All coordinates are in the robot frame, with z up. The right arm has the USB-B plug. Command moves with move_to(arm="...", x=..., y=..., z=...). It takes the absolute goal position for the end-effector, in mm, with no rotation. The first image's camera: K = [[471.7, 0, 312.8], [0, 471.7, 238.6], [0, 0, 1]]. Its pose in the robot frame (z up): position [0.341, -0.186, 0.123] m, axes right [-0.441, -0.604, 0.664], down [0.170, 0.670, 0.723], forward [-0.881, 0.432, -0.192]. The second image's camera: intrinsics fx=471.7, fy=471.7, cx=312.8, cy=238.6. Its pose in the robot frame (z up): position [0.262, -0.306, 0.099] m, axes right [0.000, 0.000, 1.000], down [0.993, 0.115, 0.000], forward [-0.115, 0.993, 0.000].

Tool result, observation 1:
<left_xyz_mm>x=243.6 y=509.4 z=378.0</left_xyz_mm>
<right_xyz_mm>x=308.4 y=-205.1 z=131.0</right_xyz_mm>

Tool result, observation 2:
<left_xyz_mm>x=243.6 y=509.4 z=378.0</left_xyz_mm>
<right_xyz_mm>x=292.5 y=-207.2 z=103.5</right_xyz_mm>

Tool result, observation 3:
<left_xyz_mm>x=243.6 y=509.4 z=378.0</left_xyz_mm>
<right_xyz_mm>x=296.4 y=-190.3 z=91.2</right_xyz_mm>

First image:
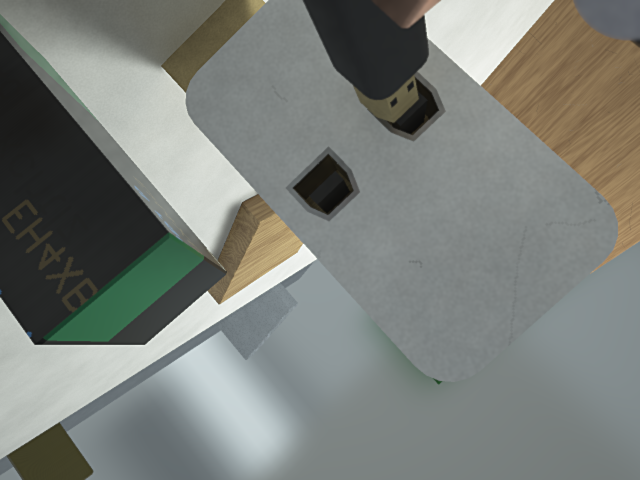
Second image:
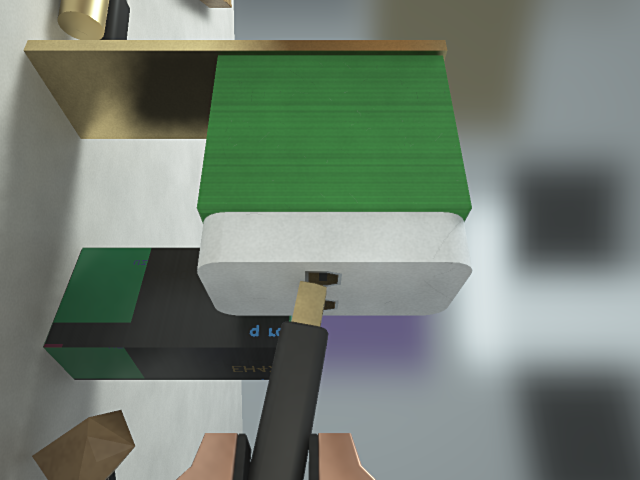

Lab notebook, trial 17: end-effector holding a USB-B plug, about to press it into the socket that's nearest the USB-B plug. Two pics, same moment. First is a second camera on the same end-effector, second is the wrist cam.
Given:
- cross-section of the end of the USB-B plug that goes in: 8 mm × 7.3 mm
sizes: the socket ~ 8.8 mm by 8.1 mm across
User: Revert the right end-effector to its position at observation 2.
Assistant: move_to(arm="right", x=292.5, y=-207.2, z=103.5)
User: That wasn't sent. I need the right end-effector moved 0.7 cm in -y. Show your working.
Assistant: Now at x=296.4 y=-190.3 z=91.2
Move by x=0.0 y=-7.0 z=0.0
x: 296.4 + 0.0 = 296.4
y: -190.3 - 7.0 = -197.3
z: 91.2 + 0.0 = 91.2
Answer: move_to(arm="right", x=296.4, y=-197.3, z=91.2)
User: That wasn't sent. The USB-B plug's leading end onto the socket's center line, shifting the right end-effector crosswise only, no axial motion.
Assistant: move_to(arm="right", x=295.8, y=-191.8, z=93.9)
